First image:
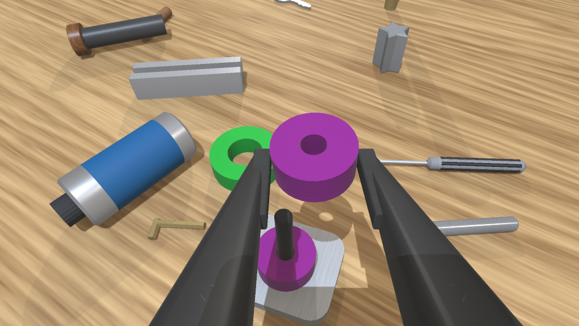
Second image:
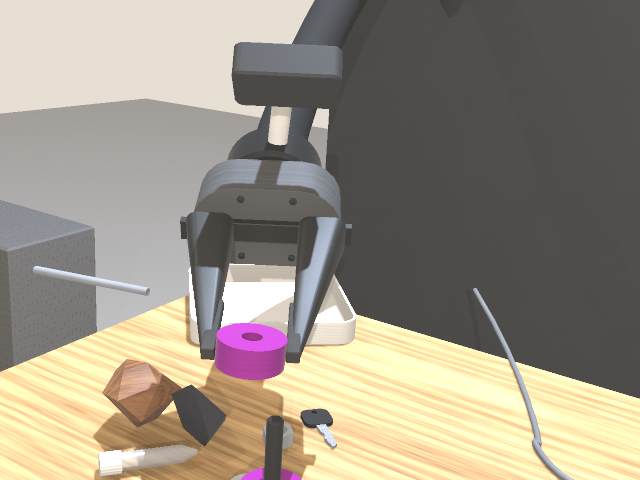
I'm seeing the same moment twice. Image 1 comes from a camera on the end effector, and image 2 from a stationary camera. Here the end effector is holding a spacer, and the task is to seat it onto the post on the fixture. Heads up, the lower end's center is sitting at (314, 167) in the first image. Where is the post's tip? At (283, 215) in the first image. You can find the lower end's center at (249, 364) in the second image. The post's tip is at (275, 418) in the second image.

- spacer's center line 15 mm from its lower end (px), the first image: (313, 146)
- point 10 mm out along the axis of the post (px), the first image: (282, 205)
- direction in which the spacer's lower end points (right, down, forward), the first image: [0.07, 0.60, 0.79]
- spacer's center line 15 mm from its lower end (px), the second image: (252, 338)
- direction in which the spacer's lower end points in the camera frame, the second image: [-0.12, 0.96, 0.27]
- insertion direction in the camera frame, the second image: [-0.06, 0.95, 0.30]
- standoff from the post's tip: 0.035 m
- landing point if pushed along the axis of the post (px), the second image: (247, 421)
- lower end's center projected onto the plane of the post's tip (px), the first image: (312, 207)
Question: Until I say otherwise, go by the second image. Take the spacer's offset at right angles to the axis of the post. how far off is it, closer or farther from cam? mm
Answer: closer, 4 mm
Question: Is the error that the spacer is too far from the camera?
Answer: No
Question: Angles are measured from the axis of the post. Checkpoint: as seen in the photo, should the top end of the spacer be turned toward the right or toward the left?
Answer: left
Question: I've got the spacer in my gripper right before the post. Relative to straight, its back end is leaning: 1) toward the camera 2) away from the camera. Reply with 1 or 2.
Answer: 2
